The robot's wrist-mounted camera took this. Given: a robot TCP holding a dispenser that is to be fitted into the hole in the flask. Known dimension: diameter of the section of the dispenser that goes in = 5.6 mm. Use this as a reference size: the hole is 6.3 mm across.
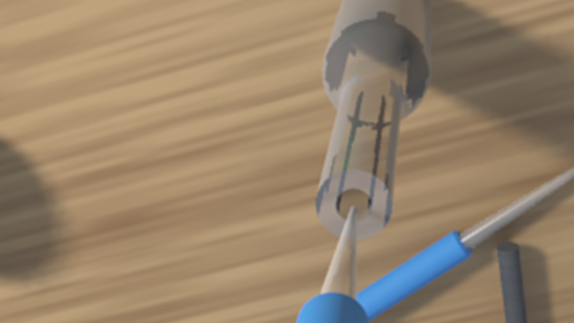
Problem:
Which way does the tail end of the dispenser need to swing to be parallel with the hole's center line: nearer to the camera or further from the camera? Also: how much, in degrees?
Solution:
9° further
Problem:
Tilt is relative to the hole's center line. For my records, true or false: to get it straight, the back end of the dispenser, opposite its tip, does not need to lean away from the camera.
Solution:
False
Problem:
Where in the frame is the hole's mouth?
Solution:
[354, 205]
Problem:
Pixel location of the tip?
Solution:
[354, 209]
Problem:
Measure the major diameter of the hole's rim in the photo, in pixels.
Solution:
37
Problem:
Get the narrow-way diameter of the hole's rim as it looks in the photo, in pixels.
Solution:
33
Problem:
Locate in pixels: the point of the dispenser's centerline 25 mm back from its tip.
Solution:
[346, 253]
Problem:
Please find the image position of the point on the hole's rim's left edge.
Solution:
[335, 202]
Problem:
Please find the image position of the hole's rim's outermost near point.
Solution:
[356, 188]
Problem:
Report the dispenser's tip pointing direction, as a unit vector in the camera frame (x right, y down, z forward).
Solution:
[0.03, -0.27, 0.96]
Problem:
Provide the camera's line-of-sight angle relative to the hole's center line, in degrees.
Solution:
24
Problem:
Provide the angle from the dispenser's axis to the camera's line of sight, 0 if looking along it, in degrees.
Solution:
15
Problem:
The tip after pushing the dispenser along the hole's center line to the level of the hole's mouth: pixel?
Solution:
[354, 206]
